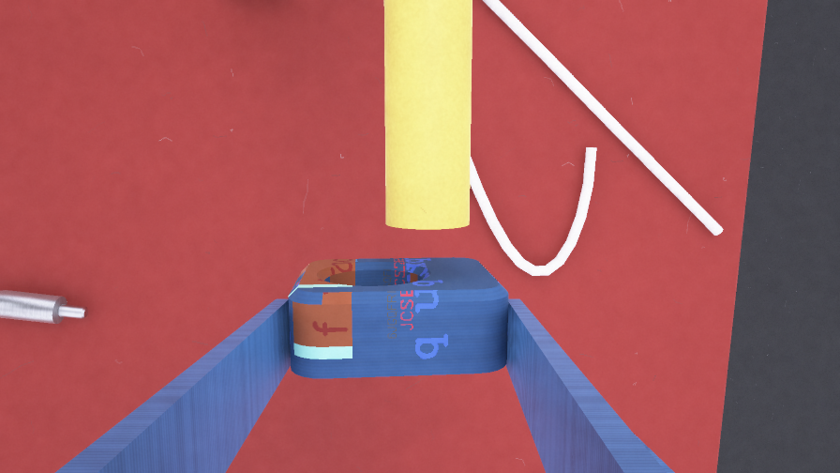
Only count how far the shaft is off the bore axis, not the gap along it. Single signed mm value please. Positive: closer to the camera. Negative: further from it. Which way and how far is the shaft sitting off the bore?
5.8

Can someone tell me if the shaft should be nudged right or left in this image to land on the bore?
It should be nudged left.

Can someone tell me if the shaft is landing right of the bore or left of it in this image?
It's landing right of it.

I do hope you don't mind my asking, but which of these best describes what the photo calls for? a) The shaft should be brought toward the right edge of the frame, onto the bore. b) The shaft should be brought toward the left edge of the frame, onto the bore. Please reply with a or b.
b
